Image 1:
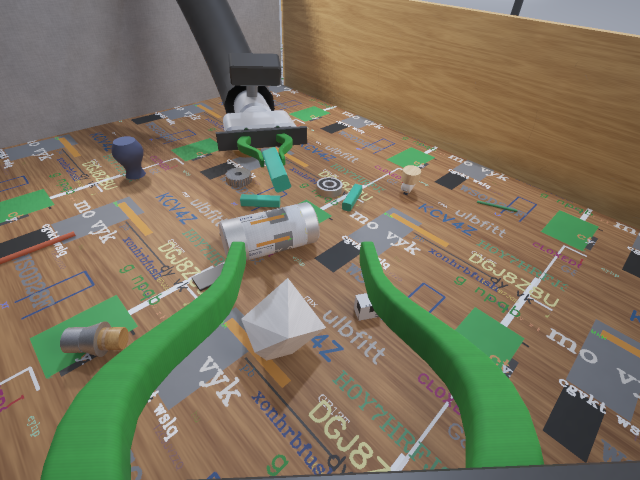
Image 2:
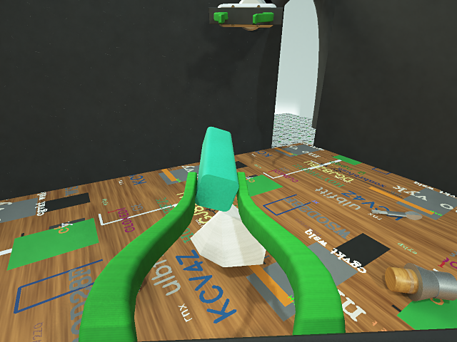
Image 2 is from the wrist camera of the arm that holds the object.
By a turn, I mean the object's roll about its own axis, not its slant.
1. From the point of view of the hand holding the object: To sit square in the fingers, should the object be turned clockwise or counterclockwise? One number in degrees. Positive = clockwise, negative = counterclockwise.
-17
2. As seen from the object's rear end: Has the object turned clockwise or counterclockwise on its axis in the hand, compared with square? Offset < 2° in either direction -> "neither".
Clockwise
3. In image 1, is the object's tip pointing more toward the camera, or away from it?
Toward
